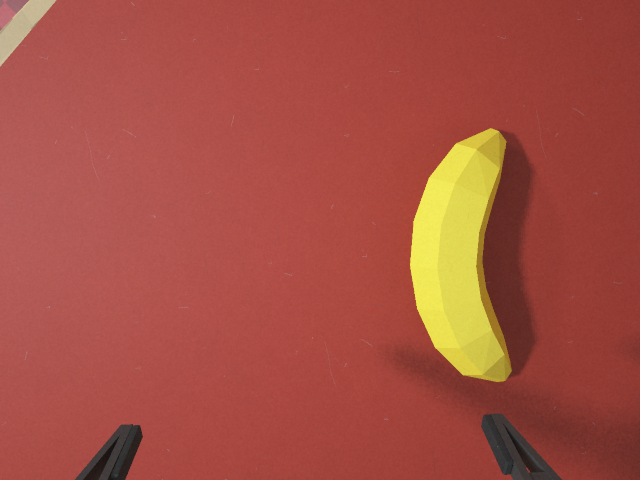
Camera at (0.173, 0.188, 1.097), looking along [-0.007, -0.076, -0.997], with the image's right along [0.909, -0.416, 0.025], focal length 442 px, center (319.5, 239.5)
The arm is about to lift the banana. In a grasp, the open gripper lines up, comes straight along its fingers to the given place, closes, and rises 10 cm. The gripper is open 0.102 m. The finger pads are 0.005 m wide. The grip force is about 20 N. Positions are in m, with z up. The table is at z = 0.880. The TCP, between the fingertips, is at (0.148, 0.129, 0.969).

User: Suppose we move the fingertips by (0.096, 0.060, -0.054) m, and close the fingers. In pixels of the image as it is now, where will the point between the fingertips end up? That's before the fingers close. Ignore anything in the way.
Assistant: (463, 134)

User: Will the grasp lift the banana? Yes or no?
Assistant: No
